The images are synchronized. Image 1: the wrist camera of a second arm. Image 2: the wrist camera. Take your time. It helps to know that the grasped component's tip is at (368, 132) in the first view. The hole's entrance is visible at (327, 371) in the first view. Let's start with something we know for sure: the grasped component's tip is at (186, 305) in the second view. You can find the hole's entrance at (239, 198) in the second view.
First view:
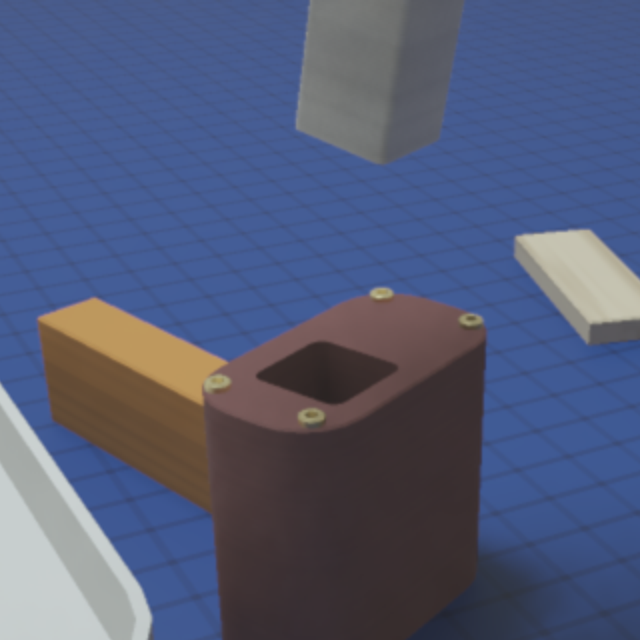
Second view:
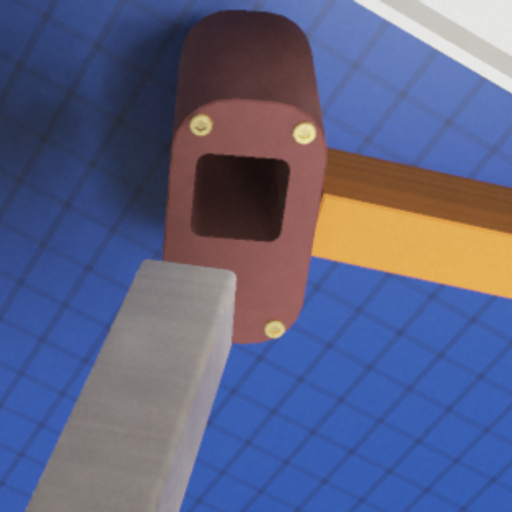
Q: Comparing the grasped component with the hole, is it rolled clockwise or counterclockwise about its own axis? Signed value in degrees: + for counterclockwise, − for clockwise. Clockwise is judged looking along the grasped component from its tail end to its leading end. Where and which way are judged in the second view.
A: 3

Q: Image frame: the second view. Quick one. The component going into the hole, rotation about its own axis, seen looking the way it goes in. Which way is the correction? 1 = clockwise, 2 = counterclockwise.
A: 1

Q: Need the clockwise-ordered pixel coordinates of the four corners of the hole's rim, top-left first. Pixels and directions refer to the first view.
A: (249, 376), (319, 338), (404, 366), (336, 407)

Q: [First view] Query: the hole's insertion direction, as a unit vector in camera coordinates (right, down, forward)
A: [0.00, 0.84, 0.55]

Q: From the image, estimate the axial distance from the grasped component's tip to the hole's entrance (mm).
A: 43.6 mm

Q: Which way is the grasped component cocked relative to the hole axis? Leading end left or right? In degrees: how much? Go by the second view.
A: Right, 10°

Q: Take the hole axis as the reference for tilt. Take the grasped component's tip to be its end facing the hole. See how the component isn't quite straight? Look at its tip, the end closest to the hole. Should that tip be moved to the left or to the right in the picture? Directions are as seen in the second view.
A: Left

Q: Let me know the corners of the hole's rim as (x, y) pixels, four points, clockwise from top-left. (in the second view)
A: (197, 152), (292, 159), (279, 242), (189, 235)

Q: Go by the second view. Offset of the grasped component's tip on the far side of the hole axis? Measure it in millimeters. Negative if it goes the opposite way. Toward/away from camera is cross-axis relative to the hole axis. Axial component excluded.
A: -1.2

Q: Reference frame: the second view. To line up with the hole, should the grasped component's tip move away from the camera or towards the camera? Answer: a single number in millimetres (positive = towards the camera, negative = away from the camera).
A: -1.2

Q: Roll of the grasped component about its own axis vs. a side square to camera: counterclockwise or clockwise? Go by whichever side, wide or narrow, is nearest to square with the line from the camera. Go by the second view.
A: Counterclockwise

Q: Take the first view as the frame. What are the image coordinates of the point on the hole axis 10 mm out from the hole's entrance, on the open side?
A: (326, 318)

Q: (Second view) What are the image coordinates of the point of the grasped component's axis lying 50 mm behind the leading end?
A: (114, 490)

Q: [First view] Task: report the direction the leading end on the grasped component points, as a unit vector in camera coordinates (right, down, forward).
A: [-0.16, 0.78, 0.61]

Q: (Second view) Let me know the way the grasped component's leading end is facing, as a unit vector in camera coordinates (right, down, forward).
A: [0.25, -0.57, 0.78]

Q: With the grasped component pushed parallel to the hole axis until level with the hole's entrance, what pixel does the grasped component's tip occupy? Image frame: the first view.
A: (370, 387)

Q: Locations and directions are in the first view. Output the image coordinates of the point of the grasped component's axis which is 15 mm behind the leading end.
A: (382, 35)

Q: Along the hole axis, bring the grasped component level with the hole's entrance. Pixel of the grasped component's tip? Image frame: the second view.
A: (193, 192)

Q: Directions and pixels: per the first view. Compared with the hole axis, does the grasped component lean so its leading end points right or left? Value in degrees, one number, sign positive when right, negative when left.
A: -8

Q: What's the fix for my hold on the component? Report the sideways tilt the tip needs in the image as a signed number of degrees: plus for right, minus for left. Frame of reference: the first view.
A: 8°
